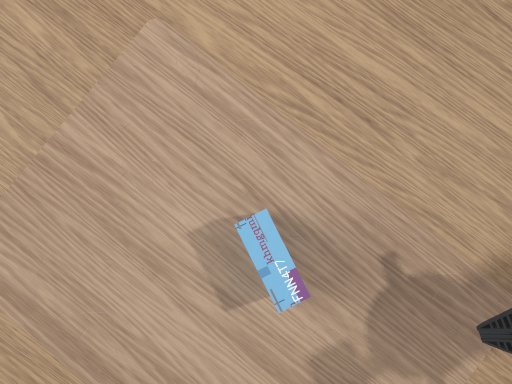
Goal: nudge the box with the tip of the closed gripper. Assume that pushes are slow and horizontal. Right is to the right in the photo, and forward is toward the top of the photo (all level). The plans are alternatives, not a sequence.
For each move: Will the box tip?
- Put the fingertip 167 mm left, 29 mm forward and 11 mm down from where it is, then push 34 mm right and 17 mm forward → Yes
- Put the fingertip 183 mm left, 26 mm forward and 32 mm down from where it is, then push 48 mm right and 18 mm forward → Yes
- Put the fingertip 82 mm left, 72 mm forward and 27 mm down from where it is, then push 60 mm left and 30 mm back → Yes
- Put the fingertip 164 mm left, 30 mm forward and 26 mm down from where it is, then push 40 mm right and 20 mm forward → Yes
